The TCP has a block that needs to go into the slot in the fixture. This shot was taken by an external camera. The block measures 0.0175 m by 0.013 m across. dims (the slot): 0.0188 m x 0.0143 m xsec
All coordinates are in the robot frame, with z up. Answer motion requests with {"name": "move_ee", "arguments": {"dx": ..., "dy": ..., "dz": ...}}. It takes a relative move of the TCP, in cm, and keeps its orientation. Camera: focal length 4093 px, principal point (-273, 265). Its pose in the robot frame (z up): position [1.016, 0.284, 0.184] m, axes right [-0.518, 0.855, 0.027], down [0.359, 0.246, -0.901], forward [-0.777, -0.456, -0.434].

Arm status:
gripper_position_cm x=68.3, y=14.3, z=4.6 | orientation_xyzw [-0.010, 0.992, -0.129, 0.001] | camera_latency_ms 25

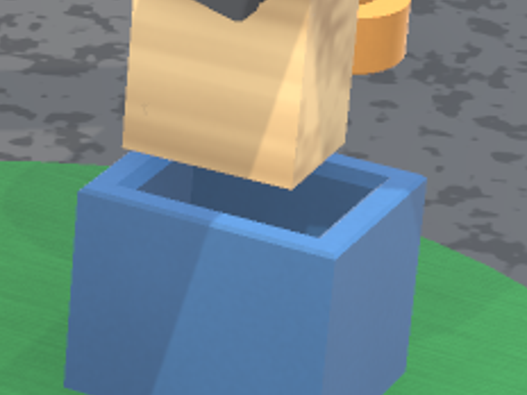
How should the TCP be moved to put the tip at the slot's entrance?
{"name": "move_ee", "arguments": {"dx": 0.3, "dy": 0.4, "dz": -0.2}}
